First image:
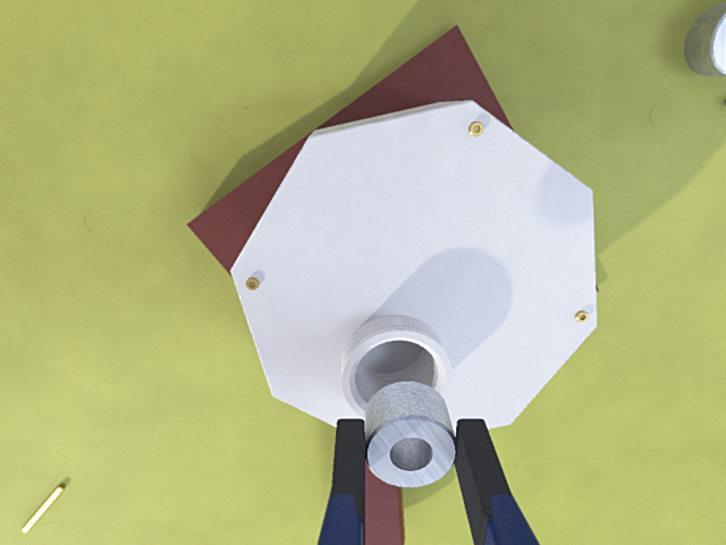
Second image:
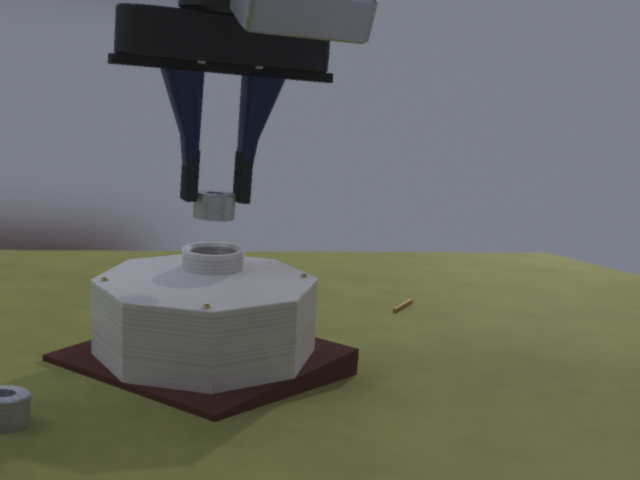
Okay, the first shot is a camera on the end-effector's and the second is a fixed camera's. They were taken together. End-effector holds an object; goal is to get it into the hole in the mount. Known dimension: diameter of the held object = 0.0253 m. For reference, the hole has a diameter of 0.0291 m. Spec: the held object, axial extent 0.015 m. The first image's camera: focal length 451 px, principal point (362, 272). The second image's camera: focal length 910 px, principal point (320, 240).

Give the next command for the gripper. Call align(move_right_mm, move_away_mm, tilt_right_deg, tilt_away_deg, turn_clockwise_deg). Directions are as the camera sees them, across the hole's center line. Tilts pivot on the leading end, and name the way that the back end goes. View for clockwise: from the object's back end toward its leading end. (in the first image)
align(-0.1, 0.0, 4, -1, 0)
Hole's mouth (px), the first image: (397, 380)
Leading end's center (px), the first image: (406, 416)
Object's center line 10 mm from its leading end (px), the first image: (409, 440)
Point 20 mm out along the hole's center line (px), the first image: (406, 418)
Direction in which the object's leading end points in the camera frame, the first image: [0.00, -0.37, 0.93]
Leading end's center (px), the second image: (213, 218)
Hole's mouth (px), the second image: (213, 248)
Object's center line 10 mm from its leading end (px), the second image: (214, 201)
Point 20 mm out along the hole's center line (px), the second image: (213, 216)
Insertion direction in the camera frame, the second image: [-0.04, 0.98, 0.22]
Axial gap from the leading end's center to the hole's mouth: 19.2 mm
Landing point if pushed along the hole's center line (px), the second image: (213, 248)
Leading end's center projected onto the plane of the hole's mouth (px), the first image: (397, 380)
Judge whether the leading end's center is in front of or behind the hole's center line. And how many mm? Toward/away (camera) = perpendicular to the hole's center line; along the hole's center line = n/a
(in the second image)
0.1 mm in front
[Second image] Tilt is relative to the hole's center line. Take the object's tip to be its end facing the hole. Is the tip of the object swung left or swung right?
It's swung left.
